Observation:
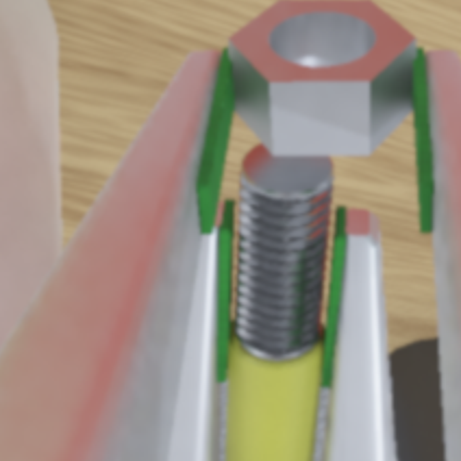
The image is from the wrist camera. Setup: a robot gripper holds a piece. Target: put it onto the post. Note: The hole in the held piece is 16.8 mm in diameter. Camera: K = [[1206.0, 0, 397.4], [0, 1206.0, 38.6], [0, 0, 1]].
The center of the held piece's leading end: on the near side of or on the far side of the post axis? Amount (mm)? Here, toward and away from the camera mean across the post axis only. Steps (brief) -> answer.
Leading end at (324, 110), post at (287, 164)
Gap along the axis ≈ 9.8 mm
Pushed straight on, it lands at (320, 157)
Its miss has a component of 8.7 px to the far side
Scale that way ≈ 3.74 px/mm
Offset = 8.7 / 3.74 = 2.3 mm
=> Far side, 2.3 mm
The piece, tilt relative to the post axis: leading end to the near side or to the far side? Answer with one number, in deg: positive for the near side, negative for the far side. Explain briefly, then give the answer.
If it were straight, the piece would be seen about 54° from end-on
It's seen about 56° from end-on
Its rear end leans 56 - 54 = 2° to the far side, so its leading end points to the near side
=> 2
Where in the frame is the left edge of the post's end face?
(243, 161)
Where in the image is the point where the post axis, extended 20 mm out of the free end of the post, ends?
(293, 63)
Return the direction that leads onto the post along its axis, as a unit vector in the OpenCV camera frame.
[-0.10, 0.84, 0.53]
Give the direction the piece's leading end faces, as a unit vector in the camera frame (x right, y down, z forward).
[-0.01, 0.86, 0.51]
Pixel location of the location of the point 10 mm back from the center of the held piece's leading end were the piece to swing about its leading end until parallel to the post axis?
(328, 58)
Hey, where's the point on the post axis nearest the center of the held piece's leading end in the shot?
(290, 116)
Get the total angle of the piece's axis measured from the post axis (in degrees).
5 degrees
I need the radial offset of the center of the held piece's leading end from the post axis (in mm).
5.8 mm
